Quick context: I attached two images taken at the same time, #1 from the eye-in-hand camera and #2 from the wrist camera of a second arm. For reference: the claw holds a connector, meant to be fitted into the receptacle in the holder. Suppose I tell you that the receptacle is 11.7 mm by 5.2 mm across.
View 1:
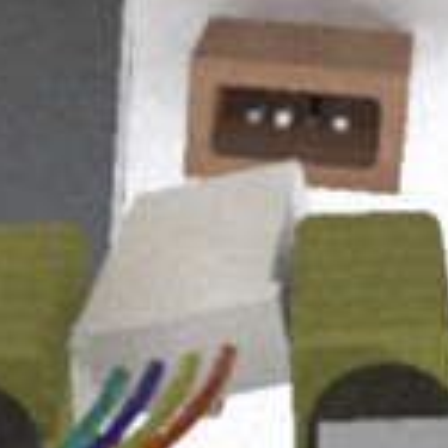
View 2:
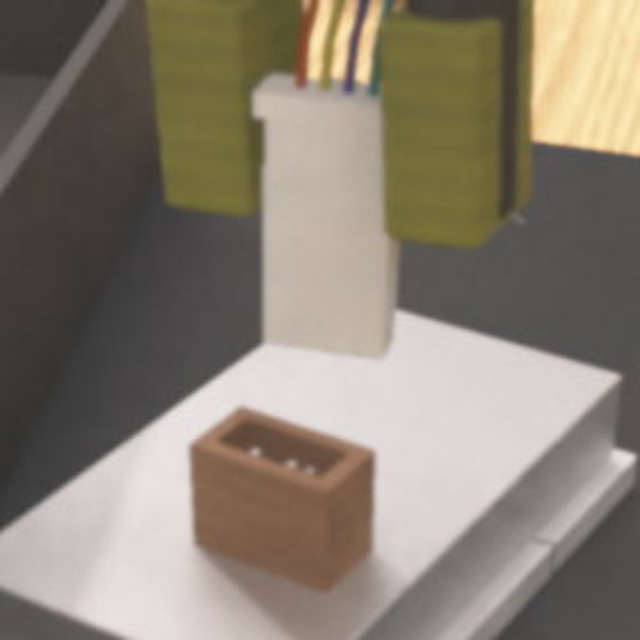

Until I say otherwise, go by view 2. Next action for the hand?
Turn the connector 18° clockwise, as seen from its back end. Shift the connector 4.2 mm to the left. Then guide it straight in.
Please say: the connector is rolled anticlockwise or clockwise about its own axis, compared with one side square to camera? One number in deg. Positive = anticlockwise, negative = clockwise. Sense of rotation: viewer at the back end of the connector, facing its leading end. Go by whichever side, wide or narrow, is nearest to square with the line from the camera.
-13
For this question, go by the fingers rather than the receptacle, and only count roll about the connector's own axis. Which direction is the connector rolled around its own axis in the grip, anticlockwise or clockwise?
Anticlockwise
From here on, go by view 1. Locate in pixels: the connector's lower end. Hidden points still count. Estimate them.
(224, 208)
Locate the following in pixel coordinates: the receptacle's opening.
(295, 126)
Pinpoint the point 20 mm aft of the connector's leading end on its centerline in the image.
(180, 345)
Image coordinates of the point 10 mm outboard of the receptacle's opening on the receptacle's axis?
(281, 174)
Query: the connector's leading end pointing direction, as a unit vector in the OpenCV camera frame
[0.05, -0.19, 0.98]
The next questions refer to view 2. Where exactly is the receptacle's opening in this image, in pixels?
(282, 447)
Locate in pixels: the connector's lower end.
(328, 342)
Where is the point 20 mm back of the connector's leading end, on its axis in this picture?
(335, 118)
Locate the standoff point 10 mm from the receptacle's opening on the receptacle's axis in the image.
(281, 349)
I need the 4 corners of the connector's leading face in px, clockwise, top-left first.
(275, 323), (394, 340), (383, 361), (262, 344)
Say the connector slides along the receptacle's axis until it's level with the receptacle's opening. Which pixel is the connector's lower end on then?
(327, 446)
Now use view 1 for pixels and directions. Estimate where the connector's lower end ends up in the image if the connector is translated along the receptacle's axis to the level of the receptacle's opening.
(242, 155)
